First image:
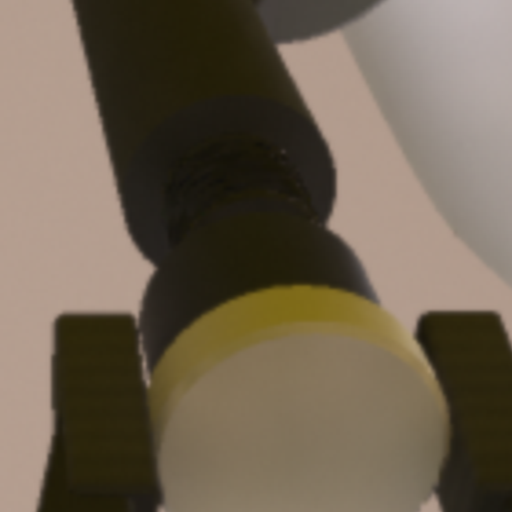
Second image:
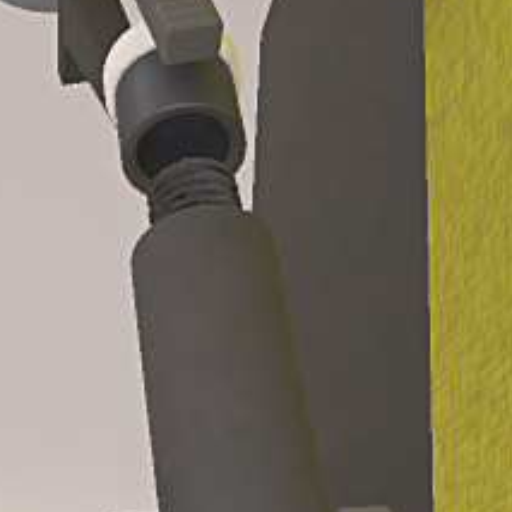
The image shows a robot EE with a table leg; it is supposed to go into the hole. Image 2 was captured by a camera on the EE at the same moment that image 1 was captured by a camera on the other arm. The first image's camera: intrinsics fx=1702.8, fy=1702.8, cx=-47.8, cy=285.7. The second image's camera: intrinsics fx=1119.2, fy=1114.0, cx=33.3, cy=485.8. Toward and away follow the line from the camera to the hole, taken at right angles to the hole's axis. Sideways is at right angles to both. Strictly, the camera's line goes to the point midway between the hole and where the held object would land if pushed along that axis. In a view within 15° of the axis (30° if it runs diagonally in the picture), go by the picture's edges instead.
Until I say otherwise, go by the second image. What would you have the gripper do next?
Move the table leg 1.7 mm away from the camera. Then guide it straight in.
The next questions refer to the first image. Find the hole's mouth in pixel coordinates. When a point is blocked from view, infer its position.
(254, 314)
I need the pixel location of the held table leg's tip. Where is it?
(254, 261)
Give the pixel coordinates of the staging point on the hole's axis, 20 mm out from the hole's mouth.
(224, 222)
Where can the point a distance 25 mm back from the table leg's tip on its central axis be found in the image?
(216, 160)
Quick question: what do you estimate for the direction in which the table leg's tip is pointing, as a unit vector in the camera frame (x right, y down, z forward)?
[0.02, 0.48, -0.88]
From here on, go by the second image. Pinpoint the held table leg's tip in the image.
(191, 190)
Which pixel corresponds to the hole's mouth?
(184, 156)
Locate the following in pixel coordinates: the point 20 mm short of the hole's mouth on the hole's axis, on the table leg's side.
(196, 235)
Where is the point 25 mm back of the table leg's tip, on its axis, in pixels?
(209, 299)
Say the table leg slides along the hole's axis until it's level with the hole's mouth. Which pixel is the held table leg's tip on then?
(184, 148)
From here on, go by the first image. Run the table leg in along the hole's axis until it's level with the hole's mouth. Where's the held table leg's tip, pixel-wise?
(272, 314)
